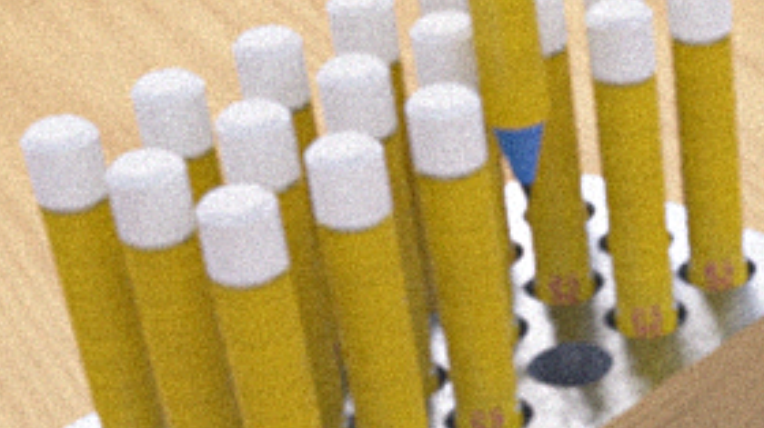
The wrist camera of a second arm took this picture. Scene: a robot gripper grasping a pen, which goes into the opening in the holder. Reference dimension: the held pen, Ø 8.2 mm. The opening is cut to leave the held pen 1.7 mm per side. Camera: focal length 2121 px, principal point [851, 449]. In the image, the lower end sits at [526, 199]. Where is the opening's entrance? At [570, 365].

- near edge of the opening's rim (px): [573, 388]
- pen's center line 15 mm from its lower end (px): [513, 89]
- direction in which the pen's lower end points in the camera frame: [0.03, 0.82, 0.57]
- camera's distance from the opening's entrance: 27.9 cm
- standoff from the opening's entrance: 22 mm
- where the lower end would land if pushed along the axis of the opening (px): [546, 351]
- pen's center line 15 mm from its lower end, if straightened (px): [513, 89]

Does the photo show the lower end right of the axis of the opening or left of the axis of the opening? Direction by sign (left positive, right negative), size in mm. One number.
3

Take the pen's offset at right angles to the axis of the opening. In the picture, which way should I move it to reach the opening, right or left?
right

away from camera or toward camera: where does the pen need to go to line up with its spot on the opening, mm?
toward camera, 4 mm

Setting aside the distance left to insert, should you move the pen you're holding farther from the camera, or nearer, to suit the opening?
Nearer

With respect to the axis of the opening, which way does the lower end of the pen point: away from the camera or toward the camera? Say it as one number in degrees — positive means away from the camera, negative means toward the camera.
0

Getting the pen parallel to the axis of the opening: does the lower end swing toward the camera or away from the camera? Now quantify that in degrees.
0 degrees
